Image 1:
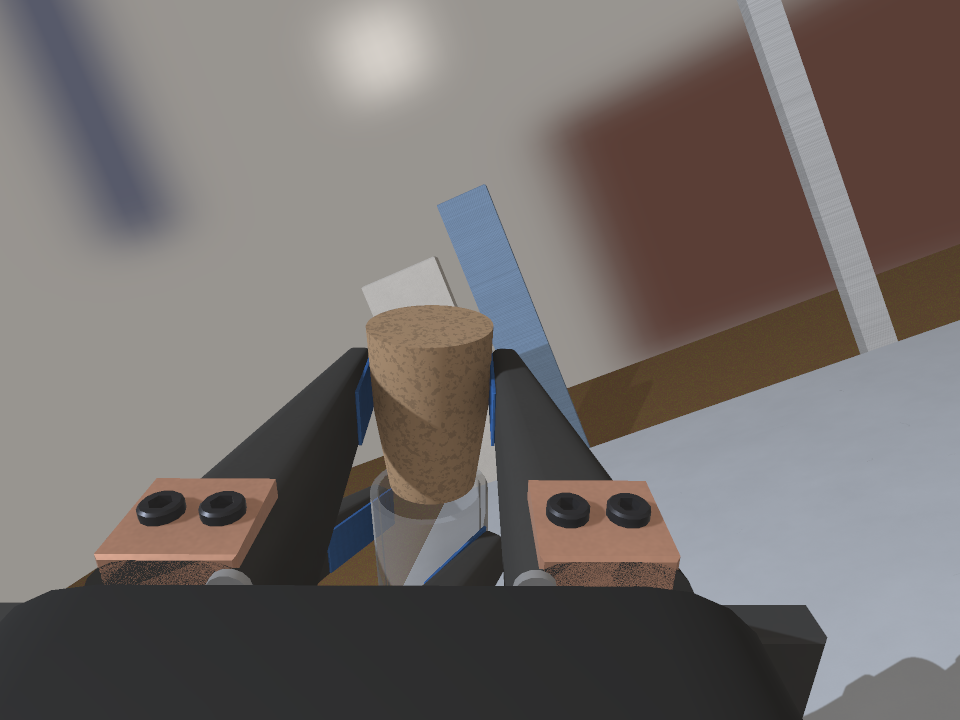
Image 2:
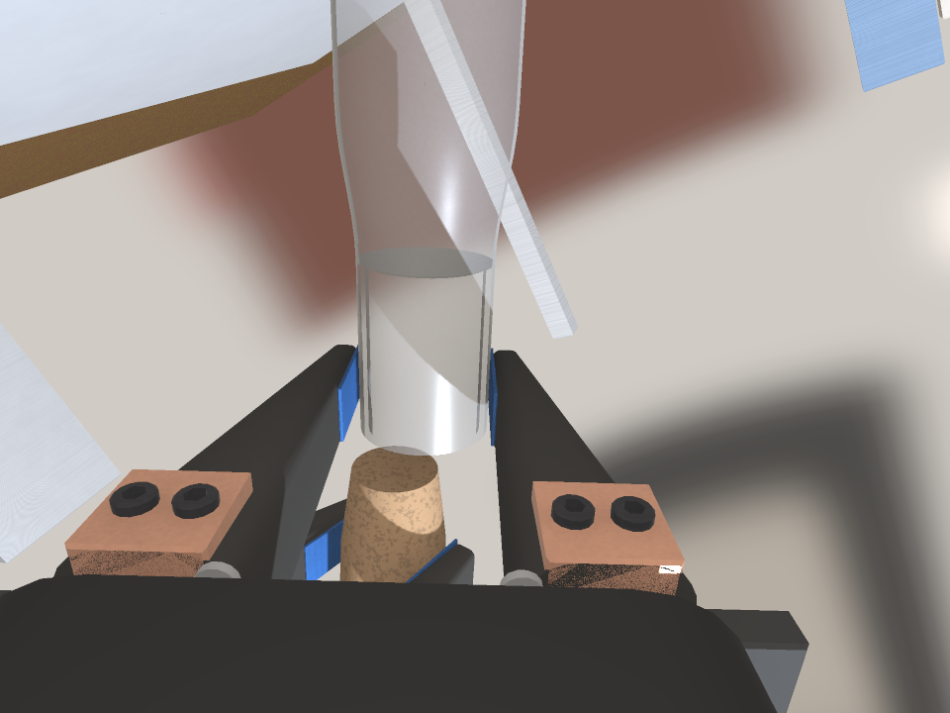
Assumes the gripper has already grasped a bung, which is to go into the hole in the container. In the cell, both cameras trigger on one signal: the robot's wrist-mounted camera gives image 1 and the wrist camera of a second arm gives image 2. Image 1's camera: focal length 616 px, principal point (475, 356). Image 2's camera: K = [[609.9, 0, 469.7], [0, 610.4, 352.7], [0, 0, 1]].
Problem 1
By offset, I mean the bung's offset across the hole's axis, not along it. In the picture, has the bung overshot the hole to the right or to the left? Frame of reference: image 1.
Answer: It has overshot to the right.

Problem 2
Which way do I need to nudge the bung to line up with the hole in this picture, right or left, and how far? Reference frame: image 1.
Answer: Left, 1.1 mm

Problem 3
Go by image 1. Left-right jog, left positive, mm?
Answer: 1.1 mm

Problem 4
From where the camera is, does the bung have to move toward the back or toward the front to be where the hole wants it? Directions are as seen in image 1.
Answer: back

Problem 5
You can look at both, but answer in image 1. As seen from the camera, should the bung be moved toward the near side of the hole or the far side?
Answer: far

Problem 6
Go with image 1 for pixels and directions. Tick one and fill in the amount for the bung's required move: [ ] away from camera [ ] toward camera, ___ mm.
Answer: Away from camera, 10.2 mm
